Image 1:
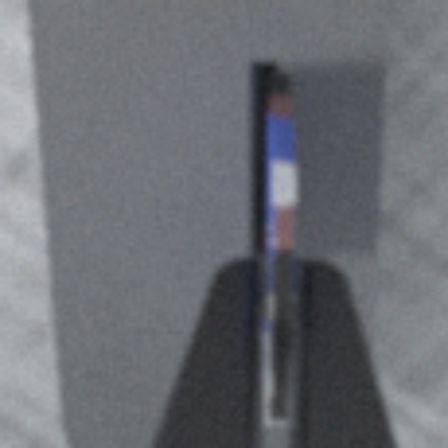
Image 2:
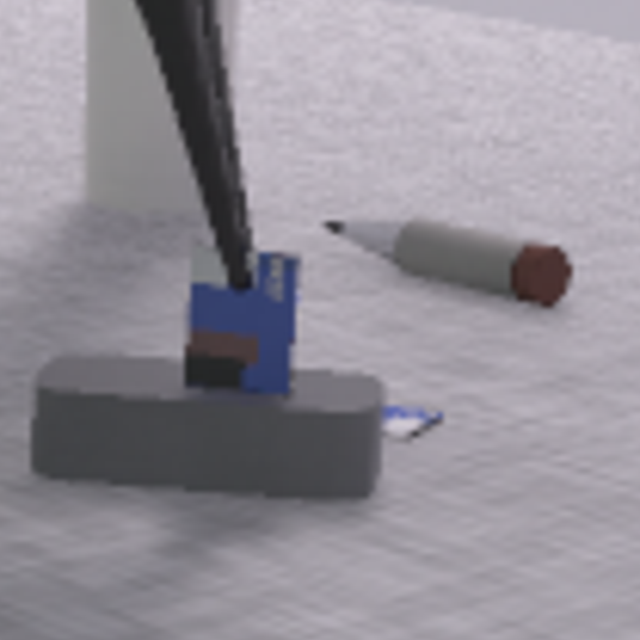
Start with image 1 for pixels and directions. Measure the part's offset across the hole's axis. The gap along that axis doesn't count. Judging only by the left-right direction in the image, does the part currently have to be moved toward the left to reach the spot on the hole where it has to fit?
Yes
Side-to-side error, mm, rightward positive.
1 mm
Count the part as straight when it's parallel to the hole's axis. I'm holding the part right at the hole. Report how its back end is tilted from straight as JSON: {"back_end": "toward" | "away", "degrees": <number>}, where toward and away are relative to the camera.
{"back_end": "toward", "degrees": 2}
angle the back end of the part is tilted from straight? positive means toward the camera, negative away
+2°
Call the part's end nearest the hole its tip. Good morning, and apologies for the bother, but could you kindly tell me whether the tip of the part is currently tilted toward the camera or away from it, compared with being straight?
Away
